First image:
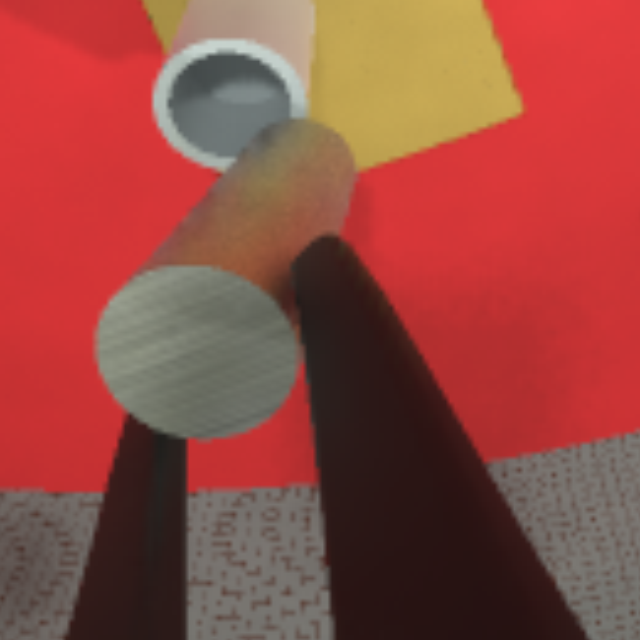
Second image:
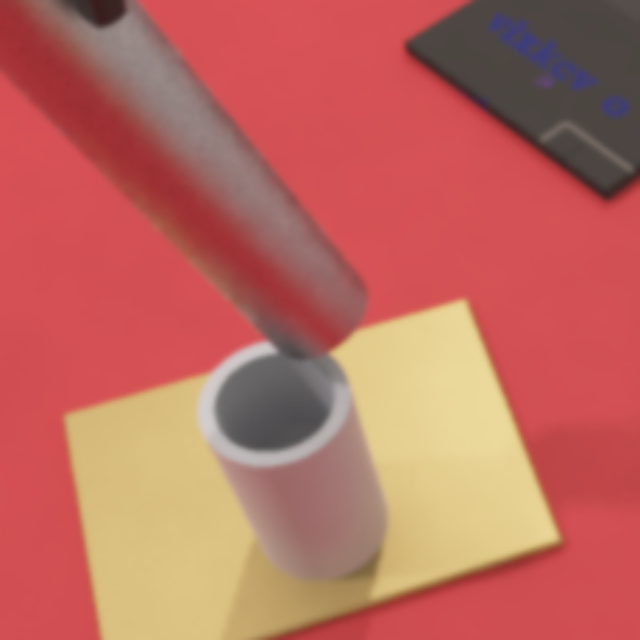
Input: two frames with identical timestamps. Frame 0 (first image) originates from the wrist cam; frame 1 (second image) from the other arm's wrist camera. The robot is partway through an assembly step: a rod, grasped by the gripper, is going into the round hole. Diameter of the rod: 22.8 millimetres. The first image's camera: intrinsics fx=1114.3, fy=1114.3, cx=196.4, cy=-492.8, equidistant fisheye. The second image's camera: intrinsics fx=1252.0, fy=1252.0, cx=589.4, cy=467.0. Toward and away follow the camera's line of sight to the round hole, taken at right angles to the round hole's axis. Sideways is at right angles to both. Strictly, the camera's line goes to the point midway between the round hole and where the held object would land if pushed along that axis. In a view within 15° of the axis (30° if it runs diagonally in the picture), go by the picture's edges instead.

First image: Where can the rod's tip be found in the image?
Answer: (297, 173)
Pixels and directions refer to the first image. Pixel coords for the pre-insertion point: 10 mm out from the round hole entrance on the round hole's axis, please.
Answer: (224, 128)
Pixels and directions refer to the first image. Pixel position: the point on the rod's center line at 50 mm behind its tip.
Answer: (260, 242)
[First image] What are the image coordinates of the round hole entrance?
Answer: (229, 106)
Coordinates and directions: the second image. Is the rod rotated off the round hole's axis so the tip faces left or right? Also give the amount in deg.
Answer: Right, 17 degrees
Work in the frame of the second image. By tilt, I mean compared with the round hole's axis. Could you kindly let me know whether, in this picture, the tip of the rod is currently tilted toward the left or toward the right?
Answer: The tip is tilted toward the right.
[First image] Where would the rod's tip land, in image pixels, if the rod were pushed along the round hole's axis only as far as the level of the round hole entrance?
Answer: (300, 146)
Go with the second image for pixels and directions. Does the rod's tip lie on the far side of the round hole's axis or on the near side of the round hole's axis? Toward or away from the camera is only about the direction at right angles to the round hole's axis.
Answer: Far side
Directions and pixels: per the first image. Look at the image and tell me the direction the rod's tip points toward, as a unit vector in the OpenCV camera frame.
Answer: [0.20, 0.36, 0.91]
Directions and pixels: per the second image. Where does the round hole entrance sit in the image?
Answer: (274, 401)
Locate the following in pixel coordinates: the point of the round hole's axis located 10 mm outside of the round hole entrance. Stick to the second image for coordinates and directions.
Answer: (262, 372)
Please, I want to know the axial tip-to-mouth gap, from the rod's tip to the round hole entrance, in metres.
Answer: 0.0114 m
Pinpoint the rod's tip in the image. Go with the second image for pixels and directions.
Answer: (317, 311)
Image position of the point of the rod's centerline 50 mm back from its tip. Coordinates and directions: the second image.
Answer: (172, 149)
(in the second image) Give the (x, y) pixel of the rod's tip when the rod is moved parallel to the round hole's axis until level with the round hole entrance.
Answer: (328, 345)
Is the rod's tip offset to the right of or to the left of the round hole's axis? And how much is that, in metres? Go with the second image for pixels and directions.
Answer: Right, 0.0142 m
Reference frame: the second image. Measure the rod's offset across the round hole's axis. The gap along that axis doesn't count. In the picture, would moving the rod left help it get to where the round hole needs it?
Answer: Yes
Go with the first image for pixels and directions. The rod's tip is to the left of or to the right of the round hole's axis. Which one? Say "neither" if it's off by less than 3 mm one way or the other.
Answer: Right
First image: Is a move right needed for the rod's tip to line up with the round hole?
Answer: No
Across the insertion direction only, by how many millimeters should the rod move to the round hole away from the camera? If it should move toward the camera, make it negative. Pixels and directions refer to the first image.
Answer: -7.2 mm
